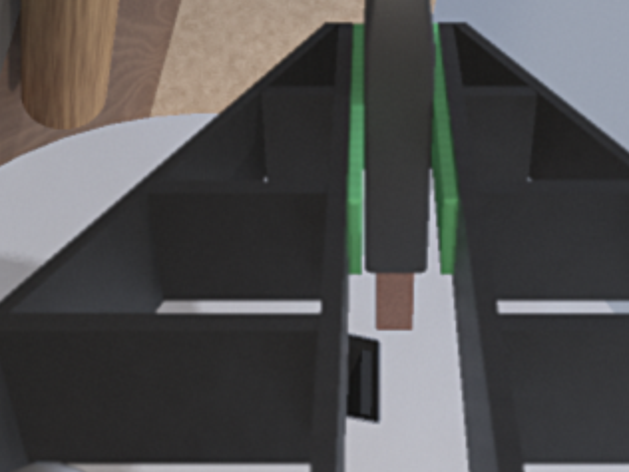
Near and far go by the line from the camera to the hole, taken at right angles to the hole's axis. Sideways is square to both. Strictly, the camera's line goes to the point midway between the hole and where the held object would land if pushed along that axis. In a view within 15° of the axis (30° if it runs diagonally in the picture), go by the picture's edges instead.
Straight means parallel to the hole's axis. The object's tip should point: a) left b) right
a
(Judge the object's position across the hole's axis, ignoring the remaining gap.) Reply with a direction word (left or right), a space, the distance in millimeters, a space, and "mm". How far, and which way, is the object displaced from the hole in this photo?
left 0.9 mm
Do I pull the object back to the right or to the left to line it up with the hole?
right
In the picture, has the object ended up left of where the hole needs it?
Yes
